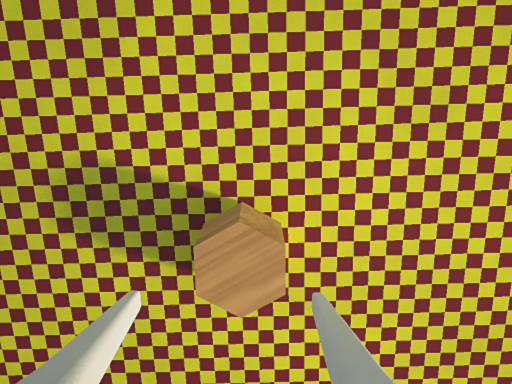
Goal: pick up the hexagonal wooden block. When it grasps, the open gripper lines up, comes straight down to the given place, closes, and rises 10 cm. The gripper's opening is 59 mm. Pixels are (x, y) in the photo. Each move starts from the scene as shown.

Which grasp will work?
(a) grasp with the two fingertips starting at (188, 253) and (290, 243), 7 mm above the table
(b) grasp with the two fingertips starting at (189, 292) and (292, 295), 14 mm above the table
(a)

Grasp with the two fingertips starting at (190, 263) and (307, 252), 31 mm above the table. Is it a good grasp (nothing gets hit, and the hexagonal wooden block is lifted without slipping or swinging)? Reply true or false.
true

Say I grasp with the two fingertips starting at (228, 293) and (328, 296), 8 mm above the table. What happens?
A finger catches its edge, and pushes it aside.

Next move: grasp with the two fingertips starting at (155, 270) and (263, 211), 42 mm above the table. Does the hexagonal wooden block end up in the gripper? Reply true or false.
false

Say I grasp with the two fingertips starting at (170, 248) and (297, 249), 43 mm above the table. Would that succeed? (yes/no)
no

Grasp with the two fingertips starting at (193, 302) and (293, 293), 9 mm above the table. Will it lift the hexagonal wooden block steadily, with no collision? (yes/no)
no

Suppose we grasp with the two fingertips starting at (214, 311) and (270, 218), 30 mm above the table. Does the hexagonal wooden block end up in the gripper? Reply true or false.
true

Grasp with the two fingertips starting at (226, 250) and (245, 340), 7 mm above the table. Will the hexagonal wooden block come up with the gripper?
No.

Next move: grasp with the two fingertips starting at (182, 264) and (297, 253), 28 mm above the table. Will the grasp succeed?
Yes.

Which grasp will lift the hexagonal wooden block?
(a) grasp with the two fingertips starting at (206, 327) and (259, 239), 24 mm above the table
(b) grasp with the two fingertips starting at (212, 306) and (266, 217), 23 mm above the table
(b)
